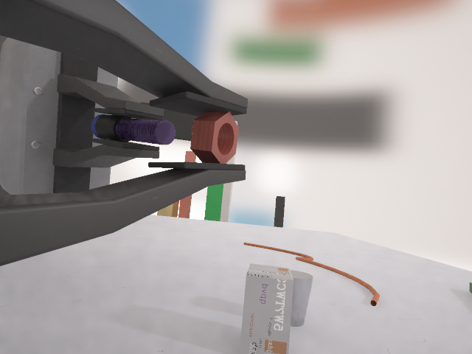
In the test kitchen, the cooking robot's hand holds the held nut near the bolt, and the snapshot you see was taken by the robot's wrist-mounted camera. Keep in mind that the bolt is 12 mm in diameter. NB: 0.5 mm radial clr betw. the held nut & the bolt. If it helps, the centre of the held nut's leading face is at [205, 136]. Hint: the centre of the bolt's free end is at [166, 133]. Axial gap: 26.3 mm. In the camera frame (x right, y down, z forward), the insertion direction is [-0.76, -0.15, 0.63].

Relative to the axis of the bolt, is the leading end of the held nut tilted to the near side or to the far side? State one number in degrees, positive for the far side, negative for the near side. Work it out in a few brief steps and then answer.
If it were straight, the held nut would be seen about 44° from end-on
It's seen about 55° from end-on
Its back end leans 55 - 44 = 11° to the far side, so its leading end points to the near side
Answer: -11

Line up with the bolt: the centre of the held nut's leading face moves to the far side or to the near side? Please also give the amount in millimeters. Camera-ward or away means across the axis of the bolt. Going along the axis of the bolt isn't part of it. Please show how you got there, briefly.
Leading end at [205, 136], bolt at [166, 133]
Gap along the axis ≈ 26.3 mm
Pushed straight on, it lands at [166, 133]
Its miss has a component of 0.4 px to the far side
Scale that way ≈ 1.74 px/mm
Offset = 0.4 / 1.74 = 0.2 mm
Answer: 0.2 mm to the near side

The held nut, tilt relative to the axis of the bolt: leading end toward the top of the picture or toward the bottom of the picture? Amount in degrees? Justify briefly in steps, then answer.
Leading end at [205, 136]
10 mm back along its center line: [225, 139]
If it were straight, that would be at [222, 138]
The difference has a component of 0.3 px toward the bottom of the picture
At about 2.52 px/mm, that's 0.3 / 2.52 = 0.1 mm
Its back end leans asin(0.1 / 10) = 1° that way, so its leading end points toward the top of the picture
Answer: 1 degree up
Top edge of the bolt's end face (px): [167, 120]
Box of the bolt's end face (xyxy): [155, 120, 175, 145]
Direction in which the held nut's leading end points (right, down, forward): [-0.87, -0.15, 0.46]
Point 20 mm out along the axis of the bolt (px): [194, 135]
